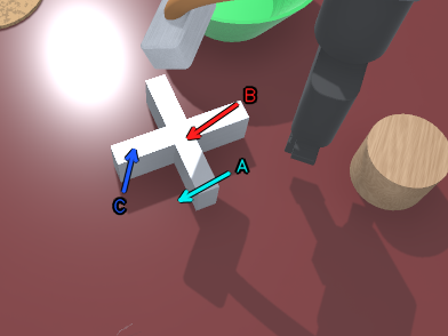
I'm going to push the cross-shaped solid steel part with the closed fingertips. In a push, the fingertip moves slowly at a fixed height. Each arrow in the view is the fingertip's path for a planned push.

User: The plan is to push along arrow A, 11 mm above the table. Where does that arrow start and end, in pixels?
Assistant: From (228, 173) to (180, 200)

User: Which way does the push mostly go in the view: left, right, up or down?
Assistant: left

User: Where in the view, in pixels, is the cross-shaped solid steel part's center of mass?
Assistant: (180, 141)

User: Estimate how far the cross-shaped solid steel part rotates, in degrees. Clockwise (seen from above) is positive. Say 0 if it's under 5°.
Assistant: 31
